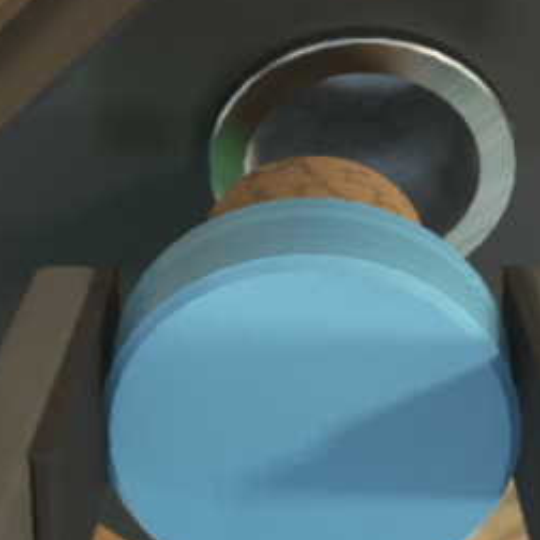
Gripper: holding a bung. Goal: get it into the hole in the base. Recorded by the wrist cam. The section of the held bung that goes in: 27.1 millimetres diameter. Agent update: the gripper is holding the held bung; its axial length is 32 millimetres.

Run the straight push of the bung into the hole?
No. Swing the bung's back end 8 deg to the far side, pivoting on its leading end. Shift the bung 6 mm right. Then push it straight in.

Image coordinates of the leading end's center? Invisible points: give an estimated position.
[313, 255]

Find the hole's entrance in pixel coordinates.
[362, 173]

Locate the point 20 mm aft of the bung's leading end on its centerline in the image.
[311, 364]

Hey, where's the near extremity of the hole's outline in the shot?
[361, 73]

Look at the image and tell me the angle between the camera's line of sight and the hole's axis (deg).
36

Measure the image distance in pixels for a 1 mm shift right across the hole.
8.5

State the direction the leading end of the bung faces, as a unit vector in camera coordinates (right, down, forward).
[0.01, -0.40, 0.92]

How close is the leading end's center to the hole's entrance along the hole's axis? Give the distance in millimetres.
15 mm

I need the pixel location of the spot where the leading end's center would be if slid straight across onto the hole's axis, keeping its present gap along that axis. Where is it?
[366, 252]
